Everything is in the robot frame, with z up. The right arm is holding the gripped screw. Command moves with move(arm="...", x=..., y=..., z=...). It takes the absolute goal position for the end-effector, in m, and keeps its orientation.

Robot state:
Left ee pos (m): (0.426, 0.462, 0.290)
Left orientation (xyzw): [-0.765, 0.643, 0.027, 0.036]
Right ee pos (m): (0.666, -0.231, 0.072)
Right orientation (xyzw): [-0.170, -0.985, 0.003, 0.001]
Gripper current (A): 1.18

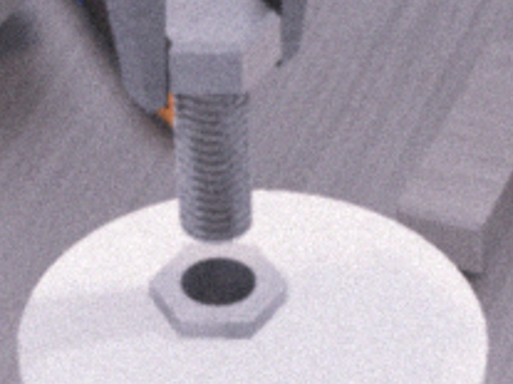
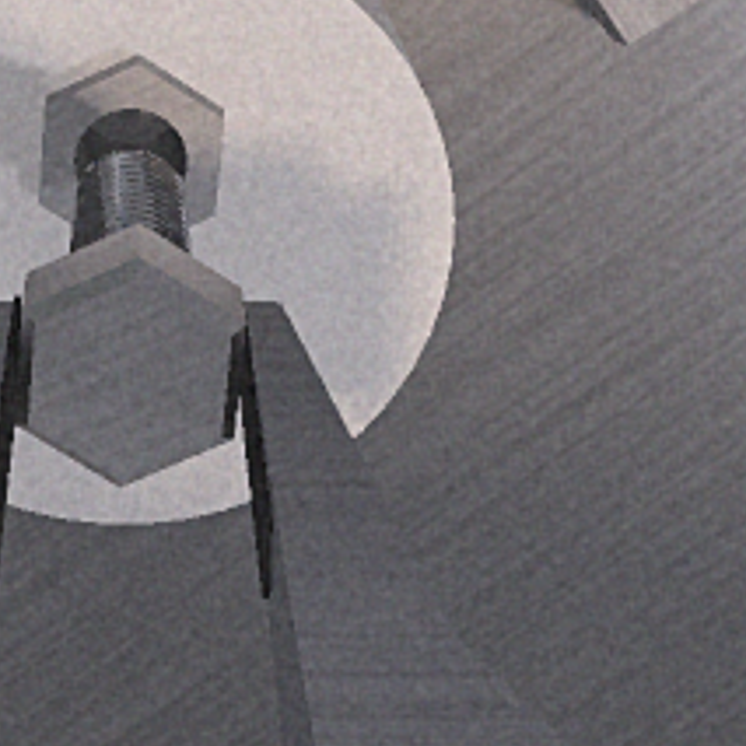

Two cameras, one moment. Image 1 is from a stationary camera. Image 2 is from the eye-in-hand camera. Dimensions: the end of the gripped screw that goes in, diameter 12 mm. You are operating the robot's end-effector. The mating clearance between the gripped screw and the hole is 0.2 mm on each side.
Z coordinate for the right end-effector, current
0.072 m
